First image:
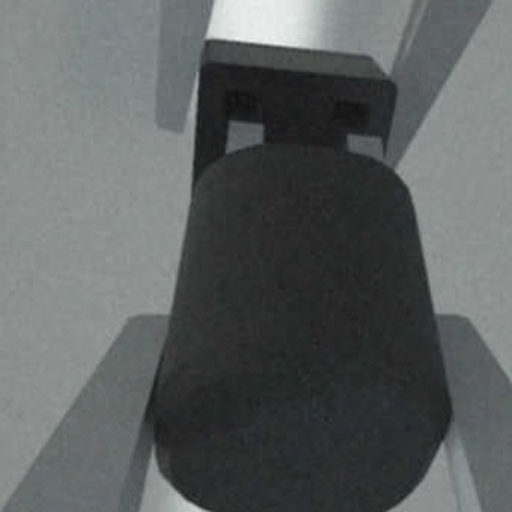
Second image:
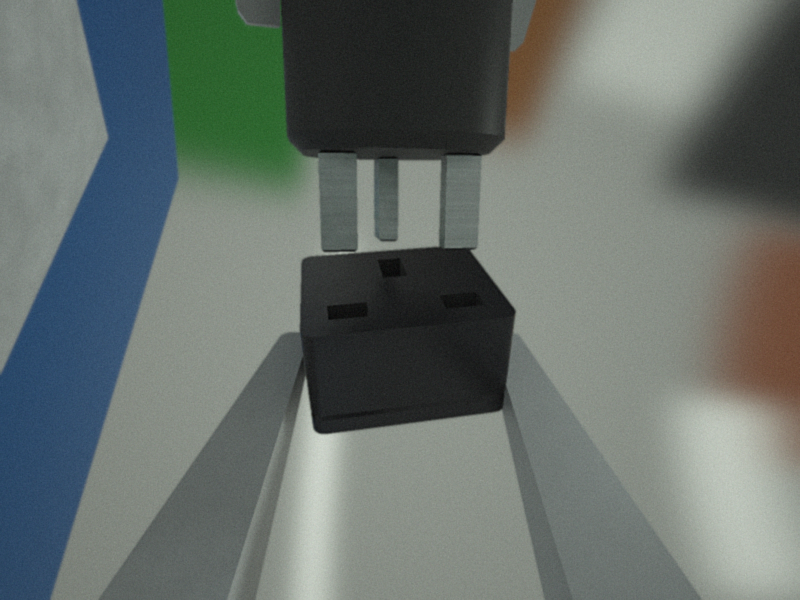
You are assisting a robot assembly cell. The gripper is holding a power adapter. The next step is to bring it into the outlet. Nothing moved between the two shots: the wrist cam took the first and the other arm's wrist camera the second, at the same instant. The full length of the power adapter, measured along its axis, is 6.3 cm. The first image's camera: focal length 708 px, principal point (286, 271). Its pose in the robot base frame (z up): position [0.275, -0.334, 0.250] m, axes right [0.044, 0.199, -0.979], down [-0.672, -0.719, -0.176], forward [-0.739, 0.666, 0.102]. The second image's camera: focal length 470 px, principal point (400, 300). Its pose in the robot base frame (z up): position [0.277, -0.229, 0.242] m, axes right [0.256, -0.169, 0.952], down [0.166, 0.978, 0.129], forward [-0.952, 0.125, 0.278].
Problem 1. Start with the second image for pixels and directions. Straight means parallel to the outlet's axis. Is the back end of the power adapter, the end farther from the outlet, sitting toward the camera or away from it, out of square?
Away from it

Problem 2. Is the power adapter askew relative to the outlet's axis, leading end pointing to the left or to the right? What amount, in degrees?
Left, 1 degree

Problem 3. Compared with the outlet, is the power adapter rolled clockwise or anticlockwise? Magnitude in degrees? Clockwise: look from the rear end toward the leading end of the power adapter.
Anticlockwise, 1 degree

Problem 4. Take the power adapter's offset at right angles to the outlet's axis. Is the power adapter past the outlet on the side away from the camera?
Yes

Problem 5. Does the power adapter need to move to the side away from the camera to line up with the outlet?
No
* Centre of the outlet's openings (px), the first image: (290, 154)
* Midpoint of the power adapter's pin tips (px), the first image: (297, 177)
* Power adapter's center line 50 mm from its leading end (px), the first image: (297, 382)
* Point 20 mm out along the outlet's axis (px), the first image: (300, 192)
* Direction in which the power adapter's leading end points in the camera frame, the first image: [0.01, -0.69, 0.72]
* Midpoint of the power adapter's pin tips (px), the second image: (391, 243)
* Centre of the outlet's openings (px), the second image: (397, 282)
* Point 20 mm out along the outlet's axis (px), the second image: (396, 187)
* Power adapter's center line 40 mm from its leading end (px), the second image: (392, 23)
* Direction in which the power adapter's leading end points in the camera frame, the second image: [-0.01, 0.97, 0.24]
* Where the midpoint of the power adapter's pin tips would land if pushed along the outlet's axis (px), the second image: (392, 279)
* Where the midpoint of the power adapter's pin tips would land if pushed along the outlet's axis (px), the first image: (293, 163)

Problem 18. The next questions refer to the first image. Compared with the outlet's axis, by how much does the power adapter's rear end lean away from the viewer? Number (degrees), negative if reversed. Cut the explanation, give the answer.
13

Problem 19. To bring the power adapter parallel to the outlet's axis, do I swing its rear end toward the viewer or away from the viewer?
Toward

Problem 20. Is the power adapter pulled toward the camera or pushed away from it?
pushed

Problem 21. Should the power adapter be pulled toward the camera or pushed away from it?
pulled
